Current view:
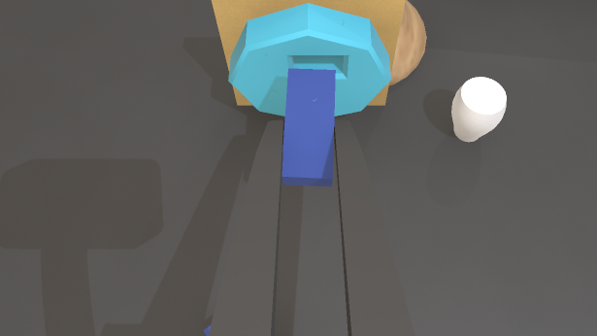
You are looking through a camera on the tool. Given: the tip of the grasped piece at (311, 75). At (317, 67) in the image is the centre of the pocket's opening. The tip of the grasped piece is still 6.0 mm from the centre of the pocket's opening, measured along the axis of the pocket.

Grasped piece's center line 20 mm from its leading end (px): (309, 128)
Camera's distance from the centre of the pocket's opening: 20.2 cm
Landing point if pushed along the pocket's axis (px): (312, 61)
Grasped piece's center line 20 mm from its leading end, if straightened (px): (311, 125)
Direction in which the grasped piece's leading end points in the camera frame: [0.06, -0.91, 0.41]

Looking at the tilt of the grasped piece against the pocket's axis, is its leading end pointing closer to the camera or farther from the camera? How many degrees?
8 degrees closer

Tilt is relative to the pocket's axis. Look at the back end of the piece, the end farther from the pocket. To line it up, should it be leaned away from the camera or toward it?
Toward it

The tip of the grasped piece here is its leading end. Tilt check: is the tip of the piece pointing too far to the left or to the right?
right

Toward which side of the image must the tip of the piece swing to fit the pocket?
Left

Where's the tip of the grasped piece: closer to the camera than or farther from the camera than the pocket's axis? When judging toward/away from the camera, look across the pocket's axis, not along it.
Closer

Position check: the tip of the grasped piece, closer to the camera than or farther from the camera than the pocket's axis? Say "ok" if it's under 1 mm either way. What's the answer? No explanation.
Closer
